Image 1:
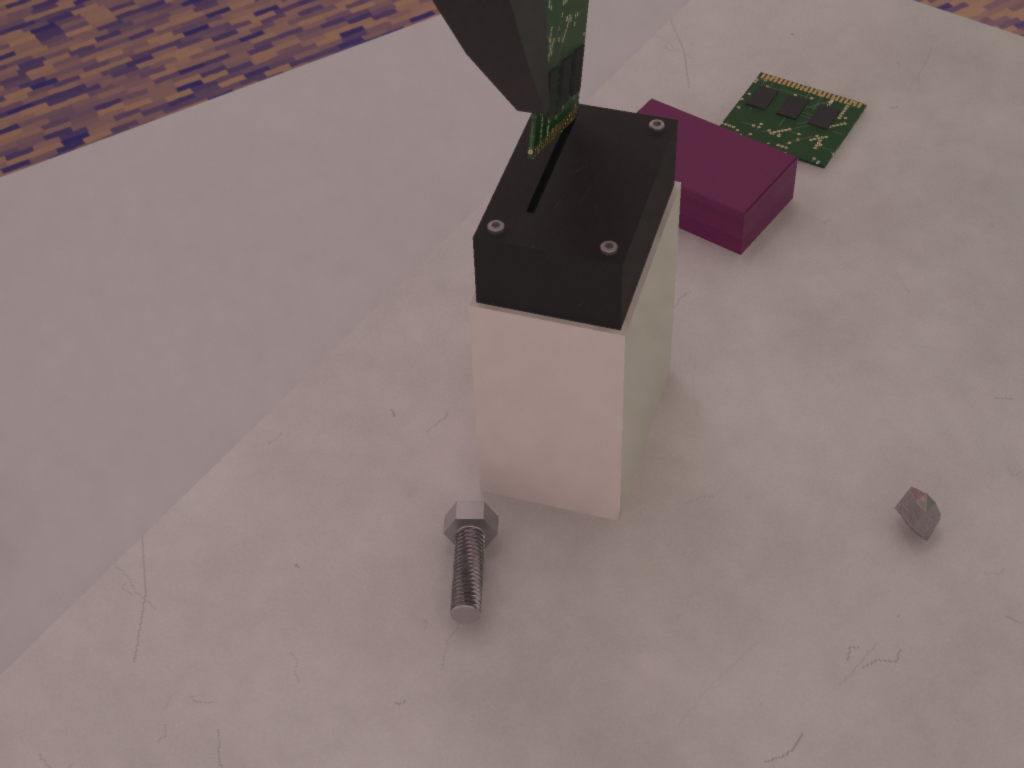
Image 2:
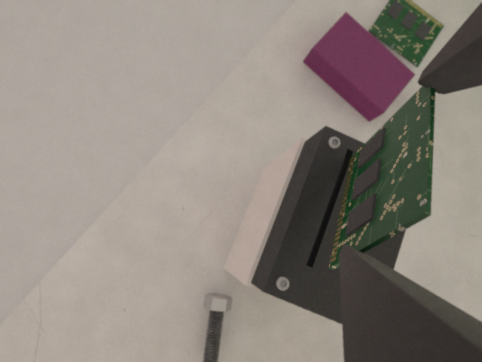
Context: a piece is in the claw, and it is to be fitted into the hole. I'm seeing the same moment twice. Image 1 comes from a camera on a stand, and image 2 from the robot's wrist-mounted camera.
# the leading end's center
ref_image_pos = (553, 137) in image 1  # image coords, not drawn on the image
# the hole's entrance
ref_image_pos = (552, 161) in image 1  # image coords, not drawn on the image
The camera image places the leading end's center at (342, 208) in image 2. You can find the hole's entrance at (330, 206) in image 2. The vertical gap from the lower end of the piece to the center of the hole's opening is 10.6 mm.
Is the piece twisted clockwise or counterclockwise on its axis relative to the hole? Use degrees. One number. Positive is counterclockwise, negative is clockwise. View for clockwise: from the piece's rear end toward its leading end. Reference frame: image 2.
-1.2

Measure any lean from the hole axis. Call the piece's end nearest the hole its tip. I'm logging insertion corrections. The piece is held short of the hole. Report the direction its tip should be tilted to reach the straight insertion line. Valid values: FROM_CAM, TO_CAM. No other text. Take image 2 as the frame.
FROM_CAM

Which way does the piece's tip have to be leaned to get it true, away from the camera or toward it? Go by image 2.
Away

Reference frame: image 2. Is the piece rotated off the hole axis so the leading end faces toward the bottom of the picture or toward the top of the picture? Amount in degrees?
18.5° down

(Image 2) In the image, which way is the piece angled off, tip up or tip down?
Tip down

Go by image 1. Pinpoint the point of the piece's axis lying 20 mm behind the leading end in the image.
(559, 72)

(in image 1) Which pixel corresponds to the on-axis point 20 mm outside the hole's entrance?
(552, 109)

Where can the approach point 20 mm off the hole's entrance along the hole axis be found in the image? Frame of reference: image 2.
(353, 201)

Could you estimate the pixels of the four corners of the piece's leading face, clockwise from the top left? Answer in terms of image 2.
(350, 158), (353, 160), (333, 268), (328, 266)

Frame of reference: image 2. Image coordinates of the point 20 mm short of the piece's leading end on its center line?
(374, 182)

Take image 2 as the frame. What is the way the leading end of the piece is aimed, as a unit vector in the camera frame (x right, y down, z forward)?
[-0.27, 0.48, 0.83]

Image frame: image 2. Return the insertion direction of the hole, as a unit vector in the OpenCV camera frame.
[-0.15, 0.15, 0.98]

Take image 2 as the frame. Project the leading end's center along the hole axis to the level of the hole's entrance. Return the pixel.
(331, 210)

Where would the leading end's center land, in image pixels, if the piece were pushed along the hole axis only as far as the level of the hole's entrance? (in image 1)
(553, 164)
